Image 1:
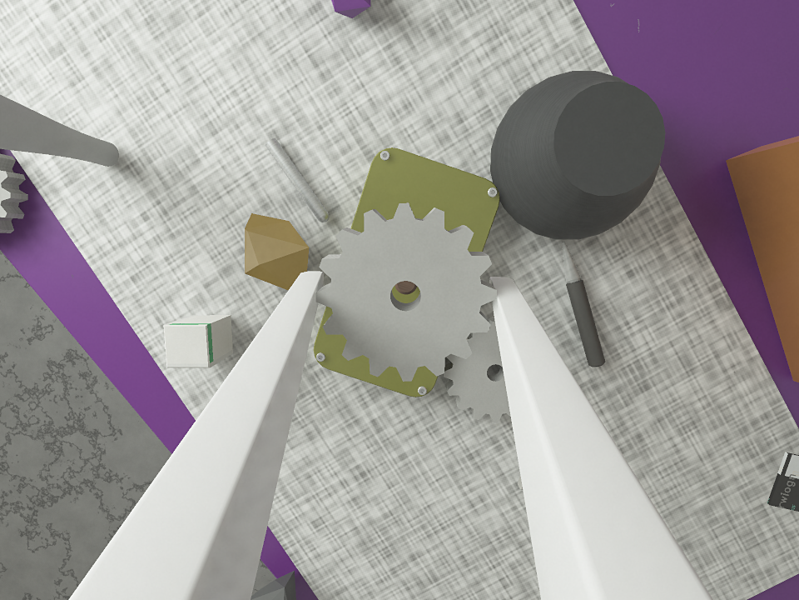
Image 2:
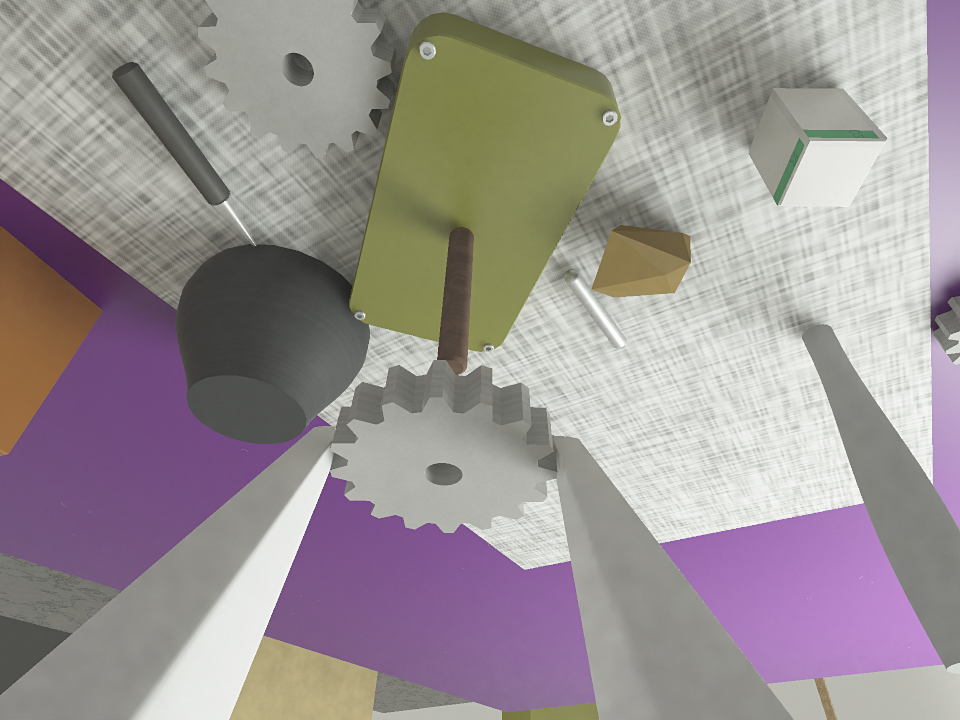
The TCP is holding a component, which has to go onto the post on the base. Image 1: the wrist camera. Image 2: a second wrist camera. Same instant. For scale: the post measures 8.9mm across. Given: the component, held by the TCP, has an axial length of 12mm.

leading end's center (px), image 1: [406, 289]
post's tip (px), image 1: [406, 283]
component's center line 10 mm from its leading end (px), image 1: [405, 295]
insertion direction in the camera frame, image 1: [0.02, -0.14, 0.99]
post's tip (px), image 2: [451, 368]
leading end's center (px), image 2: [446, 437]
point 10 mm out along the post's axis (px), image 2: [449, 395]
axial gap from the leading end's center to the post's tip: 23.8 mm
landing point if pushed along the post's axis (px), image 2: [451, 368]
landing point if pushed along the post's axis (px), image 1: [406, 283]
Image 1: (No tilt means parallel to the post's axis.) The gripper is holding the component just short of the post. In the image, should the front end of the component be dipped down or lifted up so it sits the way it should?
down
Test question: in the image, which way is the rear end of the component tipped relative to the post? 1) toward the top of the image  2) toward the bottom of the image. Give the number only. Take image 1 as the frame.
2
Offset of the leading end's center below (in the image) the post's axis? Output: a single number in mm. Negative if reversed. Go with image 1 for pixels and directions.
0.0
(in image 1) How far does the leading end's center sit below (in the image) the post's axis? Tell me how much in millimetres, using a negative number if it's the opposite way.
0.0
